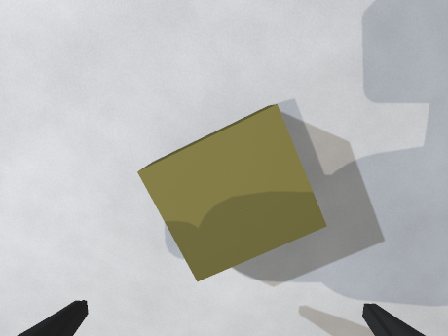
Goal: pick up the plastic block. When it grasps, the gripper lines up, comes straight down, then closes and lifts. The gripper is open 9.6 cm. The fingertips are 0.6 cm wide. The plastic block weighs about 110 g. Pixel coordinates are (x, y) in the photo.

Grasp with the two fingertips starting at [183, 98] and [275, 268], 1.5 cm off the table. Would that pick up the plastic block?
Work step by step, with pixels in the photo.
Way in: clear.
The fingers overlap it by 1.8 cm from their tips.
Width at the pads: 5.7 cm
Once gripped, the pads press on it head-on.
Weight: about 110 g
Center of mass: [233, 191], 0.0 cm horizontally from the middle of where it's gripped
The pads can hold that.
Answer: Yes.
